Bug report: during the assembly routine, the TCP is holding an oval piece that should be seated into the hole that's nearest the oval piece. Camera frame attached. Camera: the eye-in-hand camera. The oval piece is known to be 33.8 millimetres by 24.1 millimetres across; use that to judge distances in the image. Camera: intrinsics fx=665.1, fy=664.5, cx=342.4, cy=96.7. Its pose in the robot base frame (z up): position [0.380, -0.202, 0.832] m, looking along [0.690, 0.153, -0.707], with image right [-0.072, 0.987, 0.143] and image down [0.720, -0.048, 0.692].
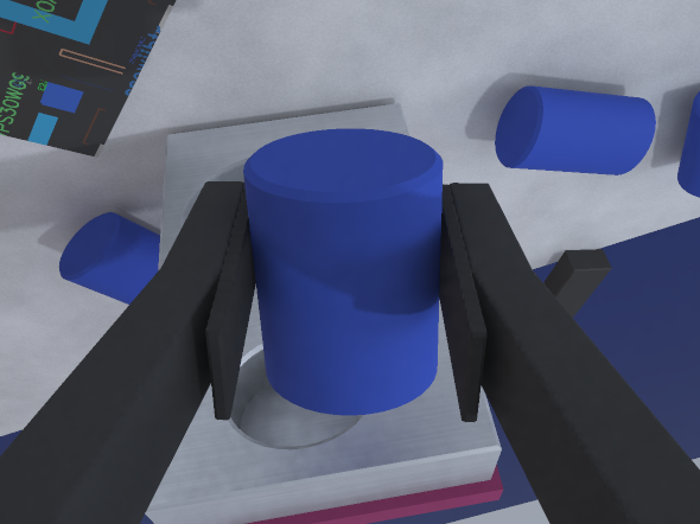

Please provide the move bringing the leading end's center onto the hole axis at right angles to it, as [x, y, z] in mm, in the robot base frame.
[1.4, -12.2, -11.7]

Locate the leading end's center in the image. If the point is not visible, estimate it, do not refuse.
(351, 368)

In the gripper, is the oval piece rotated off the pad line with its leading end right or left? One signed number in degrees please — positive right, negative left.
2

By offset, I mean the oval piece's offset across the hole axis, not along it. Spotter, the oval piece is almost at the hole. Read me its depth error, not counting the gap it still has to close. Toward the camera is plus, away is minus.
+12.1 mm

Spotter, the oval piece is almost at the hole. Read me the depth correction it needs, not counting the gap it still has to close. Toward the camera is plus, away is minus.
-12.1 mm

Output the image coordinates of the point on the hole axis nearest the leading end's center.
(284, 323)

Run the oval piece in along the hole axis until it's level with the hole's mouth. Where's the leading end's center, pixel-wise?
(356, 428)

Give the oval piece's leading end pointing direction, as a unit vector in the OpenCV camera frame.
[0.04, 0.91, 0.41]

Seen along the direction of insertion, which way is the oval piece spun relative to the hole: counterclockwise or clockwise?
It's spun clockwise.

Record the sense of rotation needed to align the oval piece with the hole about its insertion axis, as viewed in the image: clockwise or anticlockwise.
anticlockwise

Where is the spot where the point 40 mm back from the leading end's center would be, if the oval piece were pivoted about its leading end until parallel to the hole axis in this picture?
(342, 260)

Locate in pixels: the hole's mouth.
(299, 387)

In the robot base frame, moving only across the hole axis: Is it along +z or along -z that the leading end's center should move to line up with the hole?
-z

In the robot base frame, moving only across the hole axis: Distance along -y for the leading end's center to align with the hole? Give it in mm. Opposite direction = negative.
12.2

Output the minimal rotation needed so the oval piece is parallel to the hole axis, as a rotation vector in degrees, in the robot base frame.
[-2, 20, 3]

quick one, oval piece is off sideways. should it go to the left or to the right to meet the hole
to the left

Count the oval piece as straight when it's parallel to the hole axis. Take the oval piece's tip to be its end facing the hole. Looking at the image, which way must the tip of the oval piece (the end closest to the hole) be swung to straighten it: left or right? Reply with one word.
right

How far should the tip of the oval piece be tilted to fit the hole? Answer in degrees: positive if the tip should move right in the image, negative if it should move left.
+4°

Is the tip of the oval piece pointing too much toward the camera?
Yes

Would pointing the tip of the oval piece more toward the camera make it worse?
Yes

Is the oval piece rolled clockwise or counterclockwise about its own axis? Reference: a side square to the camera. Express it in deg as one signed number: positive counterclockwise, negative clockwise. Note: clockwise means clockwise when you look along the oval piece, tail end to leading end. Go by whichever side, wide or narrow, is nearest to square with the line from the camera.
-2
